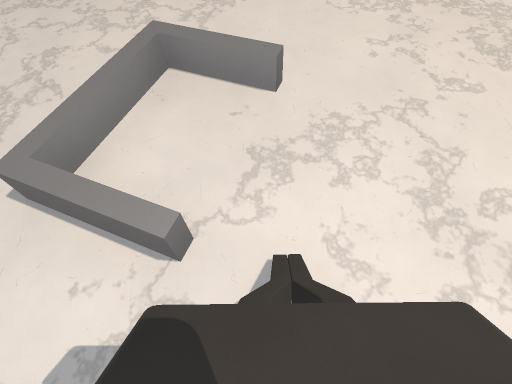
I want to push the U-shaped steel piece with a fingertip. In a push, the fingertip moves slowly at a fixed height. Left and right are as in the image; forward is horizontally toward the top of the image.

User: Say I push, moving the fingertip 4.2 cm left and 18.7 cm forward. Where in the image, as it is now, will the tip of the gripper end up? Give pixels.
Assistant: (227, 57)

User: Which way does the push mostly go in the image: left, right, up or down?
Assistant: up

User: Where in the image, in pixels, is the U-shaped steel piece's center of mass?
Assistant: (141, 110)

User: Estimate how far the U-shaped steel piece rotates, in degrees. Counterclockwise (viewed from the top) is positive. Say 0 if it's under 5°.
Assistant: 14

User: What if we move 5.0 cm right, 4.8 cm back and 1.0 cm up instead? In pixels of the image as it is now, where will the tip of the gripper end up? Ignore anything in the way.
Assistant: (417, 370)
